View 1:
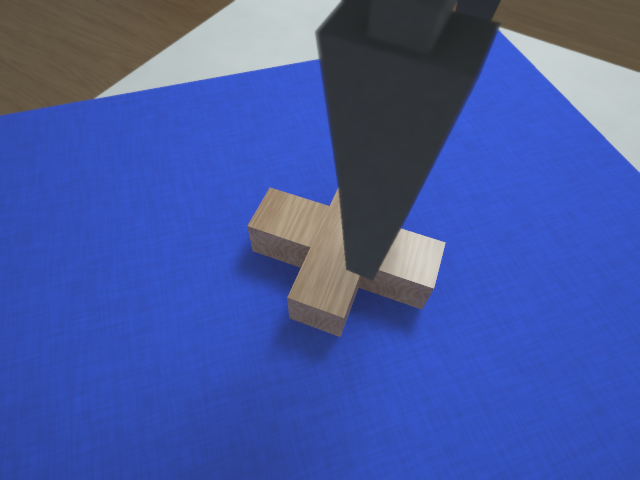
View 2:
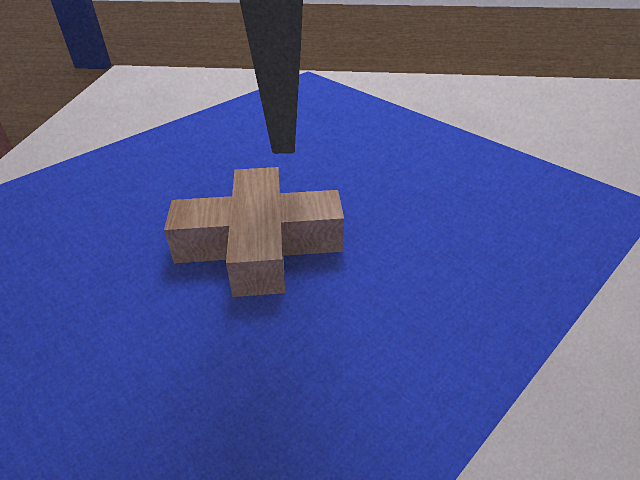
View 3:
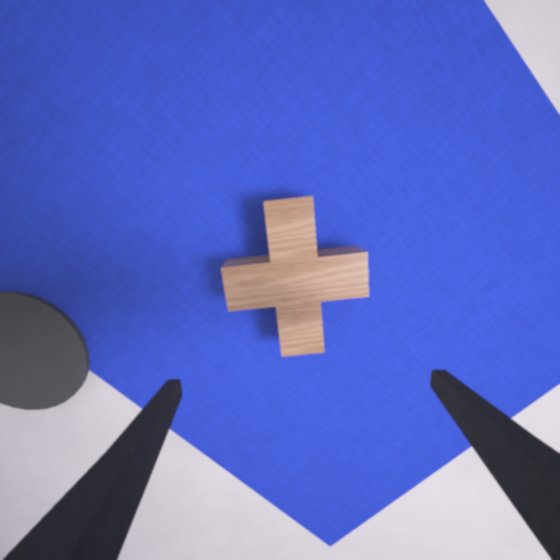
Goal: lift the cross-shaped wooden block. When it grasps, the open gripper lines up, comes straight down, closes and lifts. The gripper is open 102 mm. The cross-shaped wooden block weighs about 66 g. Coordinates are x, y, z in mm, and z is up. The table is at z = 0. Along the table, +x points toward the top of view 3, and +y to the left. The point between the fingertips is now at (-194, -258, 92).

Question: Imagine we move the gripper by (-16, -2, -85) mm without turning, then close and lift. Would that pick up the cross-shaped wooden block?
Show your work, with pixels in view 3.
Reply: Open fingertips: (222, 331) and (368, 326)
Their height above the table: 7 mm
Way in: clear.
The fingers overlap it by 17 mm from their tips.
Width at the pads: 28 mm
Once gripped, the pads press on it head-on.
Weight: about 66 g
Center of mass: (294, 277), 39 mm horizontally from the middle of where it's gripped
The pads can hold that.
Answer: Yes.

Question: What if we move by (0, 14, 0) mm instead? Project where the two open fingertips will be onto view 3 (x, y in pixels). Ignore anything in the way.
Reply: (147, 386) and (397, 377)

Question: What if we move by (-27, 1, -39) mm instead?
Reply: (205, 385) and (387, 378)

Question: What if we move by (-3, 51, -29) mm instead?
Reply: (96, 357) and (299, 349)

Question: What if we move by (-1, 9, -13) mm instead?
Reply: (169, 369) and (395, 361)

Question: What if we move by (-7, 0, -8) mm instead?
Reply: (188, 388) and (419, 380)

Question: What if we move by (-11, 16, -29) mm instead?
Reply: (169, 369) and (368, 362)

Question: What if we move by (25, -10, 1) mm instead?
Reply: (201, 331) and (466, 322)

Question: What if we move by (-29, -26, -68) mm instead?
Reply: (256, 359) and (411, 354)
